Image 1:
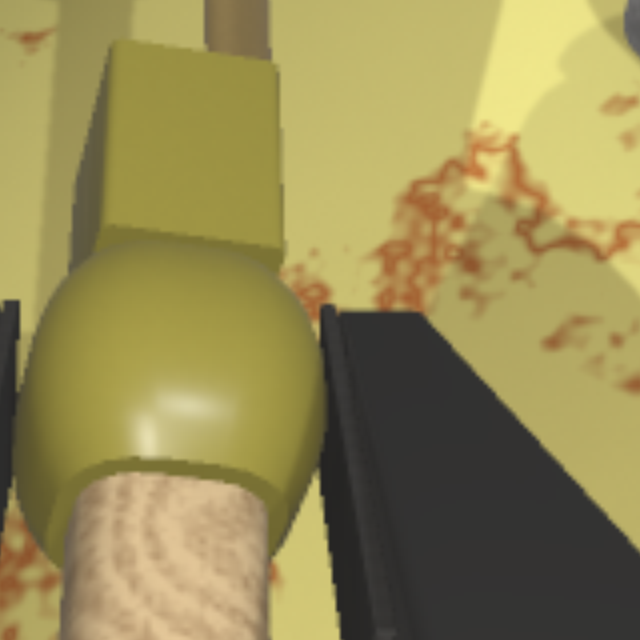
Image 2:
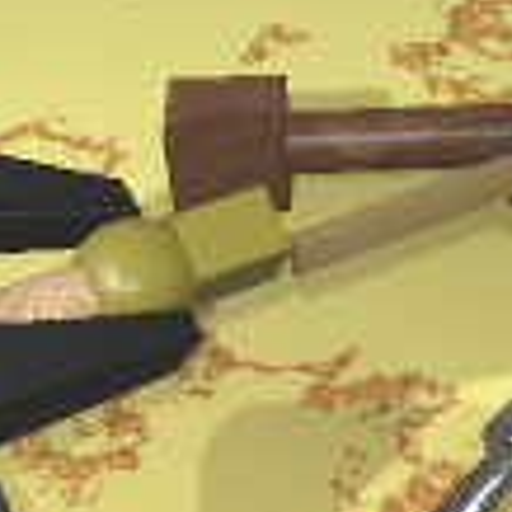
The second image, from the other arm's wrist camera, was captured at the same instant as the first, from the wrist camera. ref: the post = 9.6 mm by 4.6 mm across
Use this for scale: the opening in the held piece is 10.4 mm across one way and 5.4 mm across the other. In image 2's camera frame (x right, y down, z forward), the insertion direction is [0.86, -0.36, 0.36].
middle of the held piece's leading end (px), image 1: [173, 127]
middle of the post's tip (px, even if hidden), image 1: [240, 123]
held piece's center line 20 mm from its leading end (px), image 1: [169, 342]
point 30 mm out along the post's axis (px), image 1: [247, 455]
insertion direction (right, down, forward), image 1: [0.00, -0.66, 0.75]
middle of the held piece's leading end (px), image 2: [270, 232]
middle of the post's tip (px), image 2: [293, 257]
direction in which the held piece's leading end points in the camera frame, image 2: [0.86, -0.36, 0.36]
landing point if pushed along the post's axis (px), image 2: [281, 228]
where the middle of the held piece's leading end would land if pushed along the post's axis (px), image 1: [173, 105]
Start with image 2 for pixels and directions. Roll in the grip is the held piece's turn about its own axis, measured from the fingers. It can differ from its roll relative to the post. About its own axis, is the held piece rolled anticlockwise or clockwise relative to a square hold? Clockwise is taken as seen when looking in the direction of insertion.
clockwise
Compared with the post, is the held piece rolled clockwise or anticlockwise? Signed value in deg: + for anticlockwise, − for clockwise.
-32
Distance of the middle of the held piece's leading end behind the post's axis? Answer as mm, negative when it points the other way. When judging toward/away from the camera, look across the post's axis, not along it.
1
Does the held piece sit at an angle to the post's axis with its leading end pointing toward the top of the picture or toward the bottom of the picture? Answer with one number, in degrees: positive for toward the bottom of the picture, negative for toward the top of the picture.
0
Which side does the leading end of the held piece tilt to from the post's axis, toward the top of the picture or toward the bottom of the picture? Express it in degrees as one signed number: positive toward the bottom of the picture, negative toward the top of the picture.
0
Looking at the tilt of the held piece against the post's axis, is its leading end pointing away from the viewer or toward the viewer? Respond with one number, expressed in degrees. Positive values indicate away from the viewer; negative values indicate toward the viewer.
0
